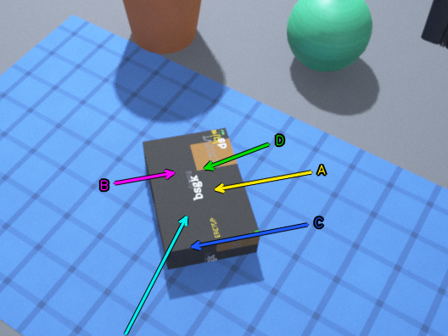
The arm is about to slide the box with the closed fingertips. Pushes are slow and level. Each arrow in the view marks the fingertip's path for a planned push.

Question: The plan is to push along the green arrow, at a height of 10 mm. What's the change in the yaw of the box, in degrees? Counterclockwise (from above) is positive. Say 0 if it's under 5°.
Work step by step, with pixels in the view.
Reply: The push goes from [268, 144] to [205, 168].
In the view, it goes mostly left.
The center of mass is at [197, 195].
The push's line passes above the center of mass.
Pushing left, above the center of mass, turns it counterclockwise.
Answer: 29
